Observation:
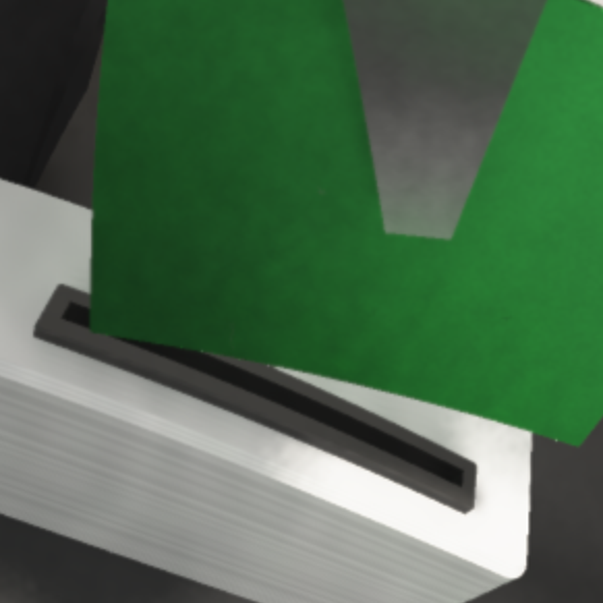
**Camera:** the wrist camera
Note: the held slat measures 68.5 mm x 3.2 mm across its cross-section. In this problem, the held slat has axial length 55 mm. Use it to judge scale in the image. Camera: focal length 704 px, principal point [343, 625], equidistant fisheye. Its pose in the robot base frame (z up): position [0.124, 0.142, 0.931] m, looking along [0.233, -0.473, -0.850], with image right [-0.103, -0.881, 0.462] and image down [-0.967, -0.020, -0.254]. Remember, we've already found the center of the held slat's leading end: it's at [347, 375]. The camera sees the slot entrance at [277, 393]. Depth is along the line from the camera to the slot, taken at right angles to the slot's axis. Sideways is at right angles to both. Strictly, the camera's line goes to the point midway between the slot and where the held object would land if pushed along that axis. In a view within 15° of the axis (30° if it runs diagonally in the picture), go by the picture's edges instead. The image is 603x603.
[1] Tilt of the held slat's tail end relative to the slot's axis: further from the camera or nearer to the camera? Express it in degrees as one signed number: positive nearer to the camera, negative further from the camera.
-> -3

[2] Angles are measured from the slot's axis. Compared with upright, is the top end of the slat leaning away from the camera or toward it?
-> away

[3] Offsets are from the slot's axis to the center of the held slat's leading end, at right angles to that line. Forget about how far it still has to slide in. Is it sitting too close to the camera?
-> Yes

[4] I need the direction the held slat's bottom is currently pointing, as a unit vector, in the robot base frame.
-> [-0.20, -0.19, -0.96]

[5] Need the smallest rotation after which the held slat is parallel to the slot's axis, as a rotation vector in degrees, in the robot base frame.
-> [11, -11, 0]

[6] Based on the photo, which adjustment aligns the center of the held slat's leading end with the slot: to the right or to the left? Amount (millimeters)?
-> left, 6 mm

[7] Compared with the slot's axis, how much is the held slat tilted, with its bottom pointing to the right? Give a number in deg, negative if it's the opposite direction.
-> 16

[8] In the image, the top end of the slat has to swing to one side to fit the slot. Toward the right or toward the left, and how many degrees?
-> Toward the right, 16°

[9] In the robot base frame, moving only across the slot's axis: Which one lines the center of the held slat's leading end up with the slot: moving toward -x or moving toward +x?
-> +x

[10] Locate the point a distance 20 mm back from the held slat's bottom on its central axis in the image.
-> [393, 254]

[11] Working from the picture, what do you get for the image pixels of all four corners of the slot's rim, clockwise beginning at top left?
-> [70, 301], [463, 470], [462, 488], [60, 318]

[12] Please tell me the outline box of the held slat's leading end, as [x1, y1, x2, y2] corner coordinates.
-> [90, 318, 578, 447]

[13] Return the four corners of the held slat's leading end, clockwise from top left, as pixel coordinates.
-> [97, 318], [575, 432], [578, 447], [90, 333]

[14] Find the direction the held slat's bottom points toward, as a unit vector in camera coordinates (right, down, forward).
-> [-0.26, 0.44, 0.86]

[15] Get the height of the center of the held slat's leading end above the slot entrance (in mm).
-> 16 mm

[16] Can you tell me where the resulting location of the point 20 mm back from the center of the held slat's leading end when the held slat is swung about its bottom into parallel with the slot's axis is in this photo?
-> [431, 284]

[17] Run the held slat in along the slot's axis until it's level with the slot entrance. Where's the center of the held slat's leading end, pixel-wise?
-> [297, 432]
